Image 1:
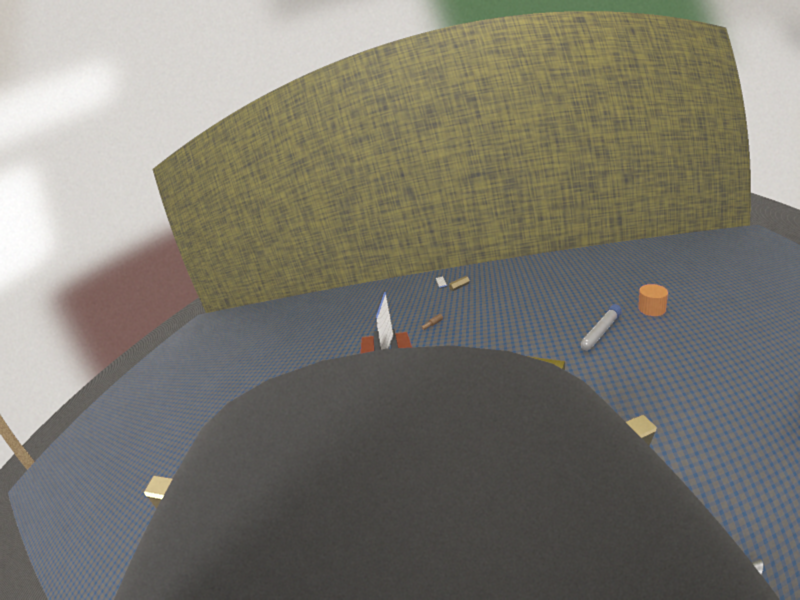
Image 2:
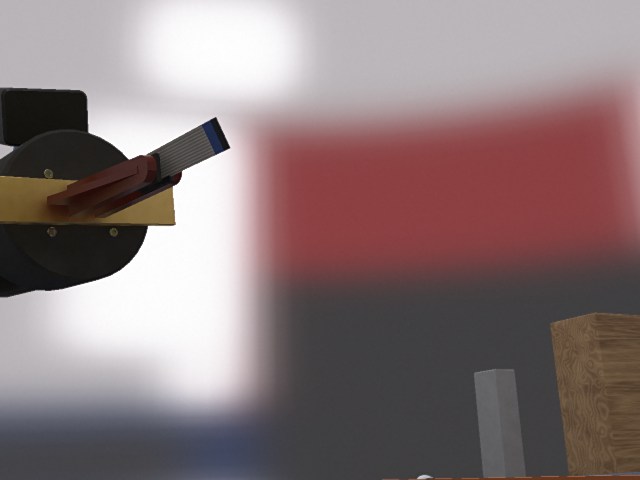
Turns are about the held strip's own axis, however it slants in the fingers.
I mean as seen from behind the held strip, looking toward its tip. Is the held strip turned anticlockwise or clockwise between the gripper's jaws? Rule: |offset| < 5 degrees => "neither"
clockwise

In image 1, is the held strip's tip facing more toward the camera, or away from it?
away
